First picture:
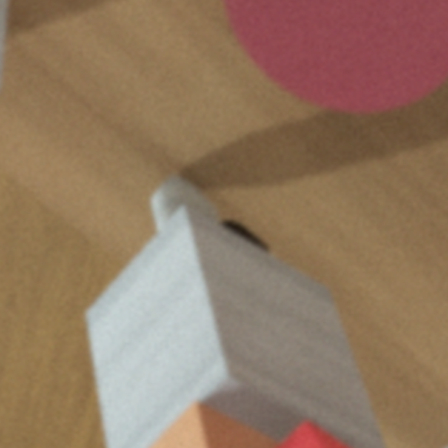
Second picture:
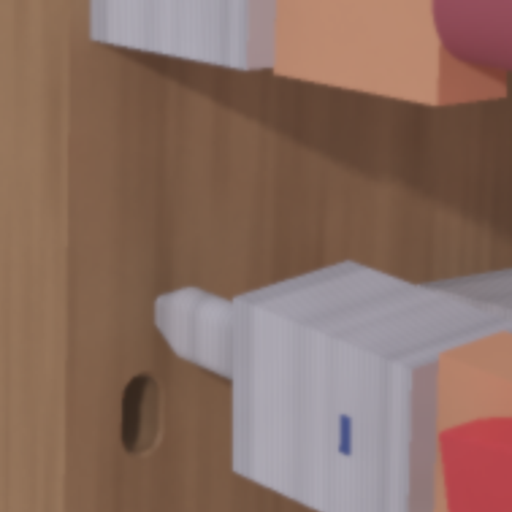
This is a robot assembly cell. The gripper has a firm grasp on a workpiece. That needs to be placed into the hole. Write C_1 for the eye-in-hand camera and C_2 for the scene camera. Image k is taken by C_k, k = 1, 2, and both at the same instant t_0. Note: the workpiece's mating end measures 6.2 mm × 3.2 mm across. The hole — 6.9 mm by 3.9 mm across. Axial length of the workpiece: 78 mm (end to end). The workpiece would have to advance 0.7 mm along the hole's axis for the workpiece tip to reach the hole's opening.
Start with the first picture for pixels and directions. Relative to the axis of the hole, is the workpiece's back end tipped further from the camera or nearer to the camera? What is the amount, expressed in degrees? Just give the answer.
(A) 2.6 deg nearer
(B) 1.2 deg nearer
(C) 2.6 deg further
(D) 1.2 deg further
C
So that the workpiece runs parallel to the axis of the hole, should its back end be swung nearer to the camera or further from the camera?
nearer
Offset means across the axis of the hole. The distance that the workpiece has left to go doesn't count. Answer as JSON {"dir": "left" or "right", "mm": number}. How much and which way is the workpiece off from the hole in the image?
{"dir": "left", "mm": 5}
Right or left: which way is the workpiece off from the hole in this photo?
It's off to the left.
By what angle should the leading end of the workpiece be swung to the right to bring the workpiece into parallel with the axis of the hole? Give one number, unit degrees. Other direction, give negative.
5.1
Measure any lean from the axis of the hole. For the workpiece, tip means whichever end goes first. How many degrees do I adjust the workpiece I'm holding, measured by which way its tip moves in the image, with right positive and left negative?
5.1°
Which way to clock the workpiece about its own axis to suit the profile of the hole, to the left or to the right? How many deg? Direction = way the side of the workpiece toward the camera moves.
6.4 deg right
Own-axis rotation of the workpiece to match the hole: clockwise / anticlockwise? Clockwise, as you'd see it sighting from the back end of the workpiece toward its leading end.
clockwise
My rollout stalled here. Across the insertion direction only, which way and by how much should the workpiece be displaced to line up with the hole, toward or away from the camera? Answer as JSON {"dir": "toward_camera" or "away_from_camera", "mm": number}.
{"dir": "away_from_camera", "mm": 8}
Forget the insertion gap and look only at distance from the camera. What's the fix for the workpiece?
Move it away from the camera.
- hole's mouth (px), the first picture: (240, 249)
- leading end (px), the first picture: (179, 186)
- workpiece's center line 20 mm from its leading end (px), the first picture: (217, 335)
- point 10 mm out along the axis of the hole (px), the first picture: (249, 317)
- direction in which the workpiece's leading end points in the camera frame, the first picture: [-0.15, -0.62, 0.77]
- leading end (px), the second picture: (162, 311)
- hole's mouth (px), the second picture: (142, 415)
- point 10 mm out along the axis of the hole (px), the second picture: (218, 441)
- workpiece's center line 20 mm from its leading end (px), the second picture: (327, 381)
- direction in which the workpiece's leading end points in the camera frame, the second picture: [-0.57, -0.31, 0.76]
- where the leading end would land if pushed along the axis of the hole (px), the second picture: (157, 309)
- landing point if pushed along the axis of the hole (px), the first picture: (179, 182)
